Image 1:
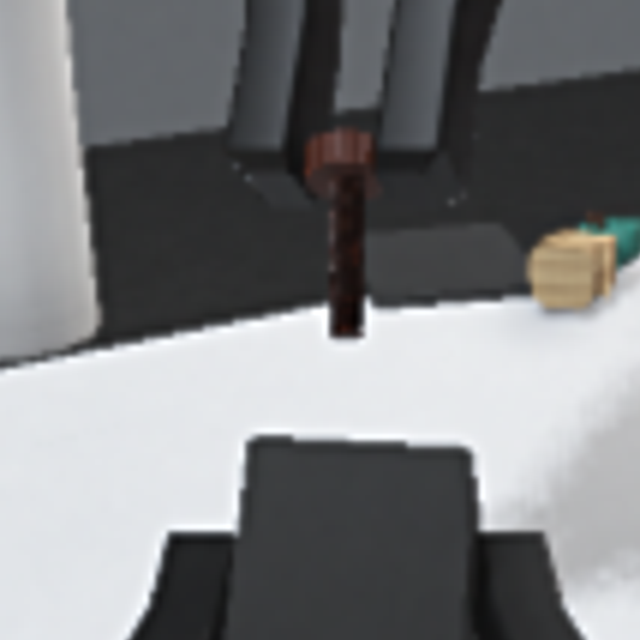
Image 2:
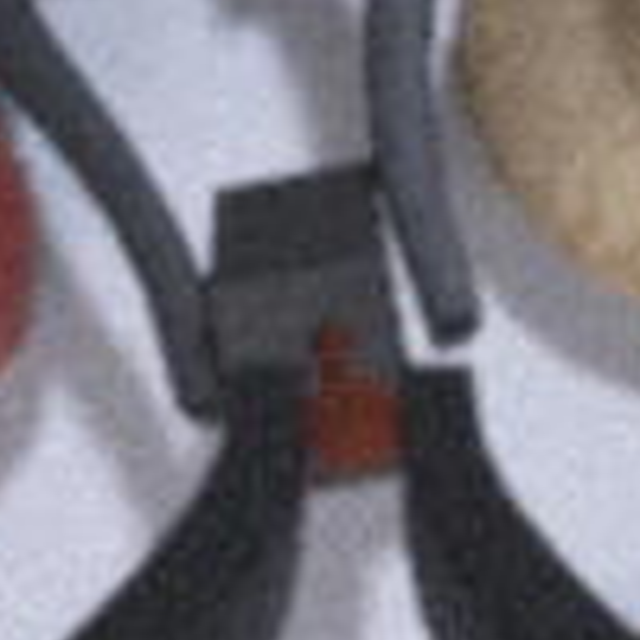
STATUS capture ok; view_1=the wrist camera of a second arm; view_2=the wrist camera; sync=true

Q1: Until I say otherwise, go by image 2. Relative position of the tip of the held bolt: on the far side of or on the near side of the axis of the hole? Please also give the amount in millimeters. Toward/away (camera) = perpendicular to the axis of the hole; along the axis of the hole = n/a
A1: 5.9 mm to the near side
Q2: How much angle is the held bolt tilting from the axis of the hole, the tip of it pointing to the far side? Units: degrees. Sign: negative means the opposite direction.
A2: 0
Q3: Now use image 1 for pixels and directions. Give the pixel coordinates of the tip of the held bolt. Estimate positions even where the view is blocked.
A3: (345, 336)
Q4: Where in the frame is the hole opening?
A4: (350, 460)
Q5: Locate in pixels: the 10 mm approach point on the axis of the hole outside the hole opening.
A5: (357, 371)
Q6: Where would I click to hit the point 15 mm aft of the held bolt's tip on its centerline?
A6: (347, 206)
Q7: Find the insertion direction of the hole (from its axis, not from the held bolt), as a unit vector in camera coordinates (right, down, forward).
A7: [-0.08, 0.95, -0.29]
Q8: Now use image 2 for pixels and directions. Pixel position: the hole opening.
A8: (329, 344)
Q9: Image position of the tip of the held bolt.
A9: (331, 342)
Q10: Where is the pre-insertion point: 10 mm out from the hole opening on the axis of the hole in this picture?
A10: (332, 381)
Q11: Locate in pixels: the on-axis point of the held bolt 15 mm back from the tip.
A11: (347, 403)
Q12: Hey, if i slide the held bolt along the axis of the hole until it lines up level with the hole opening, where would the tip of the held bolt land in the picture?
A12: (327, 300)
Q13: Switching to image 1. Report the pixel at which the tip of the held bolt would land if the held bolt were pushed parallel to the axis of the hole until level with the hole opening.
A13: (336, 445)
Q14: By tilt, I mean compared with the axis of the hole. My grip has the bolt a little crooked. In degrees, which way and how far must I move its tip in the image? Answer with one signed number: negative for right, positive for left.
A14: 4°
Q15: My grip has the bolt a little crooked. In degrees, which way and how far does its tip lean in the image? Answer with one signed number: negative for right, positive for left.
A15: -4°
